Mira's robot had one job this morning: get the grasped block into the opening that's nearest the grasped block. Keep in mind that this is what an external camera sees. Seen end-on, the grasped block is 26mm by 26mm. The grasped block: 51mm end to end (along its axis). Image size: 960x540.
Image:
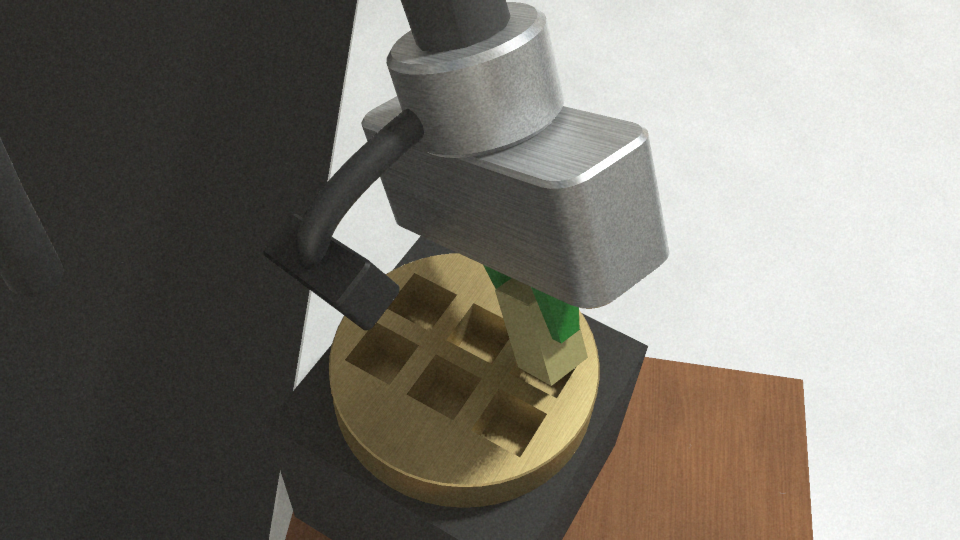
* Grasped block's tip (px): (553, 363)
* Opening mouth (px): (545, 365)
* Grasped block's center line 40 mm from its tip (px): (535, 301)
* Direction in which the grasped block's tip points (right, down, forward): [0.25, 0.81, 0.52]
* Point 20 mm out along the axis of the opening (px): (549, 345)
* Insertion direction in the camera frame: [-0.03, 0.59, 0.80]
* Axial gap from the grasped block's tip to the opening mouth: 8.0 mm
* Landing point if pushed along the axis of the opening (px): (551, 371)
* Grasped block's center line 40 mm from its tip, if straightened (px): (561, 320)
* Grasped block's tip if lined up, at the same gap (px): (547, 357)
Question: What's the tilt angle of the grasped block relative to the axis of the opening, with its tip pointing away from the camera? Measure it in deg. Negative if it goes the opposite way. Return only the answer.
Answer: -17.5
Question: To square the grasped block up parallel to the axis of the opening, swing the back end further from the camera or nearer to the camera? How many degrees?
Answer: Nearer, 17.5 degrees
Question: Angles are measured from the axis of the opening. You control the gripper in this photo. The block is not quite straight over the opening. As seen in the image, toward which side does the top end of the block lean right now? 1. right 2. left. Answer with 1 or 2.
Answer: 2
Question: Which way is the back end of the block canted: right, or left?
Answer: It's canted left.
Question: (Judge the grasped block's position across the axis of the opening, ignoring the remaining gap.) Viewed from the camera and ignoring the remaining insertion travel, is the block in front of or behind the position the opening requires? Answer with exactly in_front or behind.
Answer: in_front
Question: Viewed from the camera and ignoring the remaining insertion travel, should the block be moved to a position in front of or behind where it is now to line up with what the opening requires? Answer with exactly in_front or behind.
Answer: behind
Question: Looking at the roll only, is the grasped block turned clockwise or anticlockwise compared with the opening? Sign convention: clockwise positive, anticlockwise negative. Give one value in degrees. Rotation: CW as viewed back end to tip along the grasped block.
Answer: 18.0
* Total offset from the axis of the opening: 4.3 mm
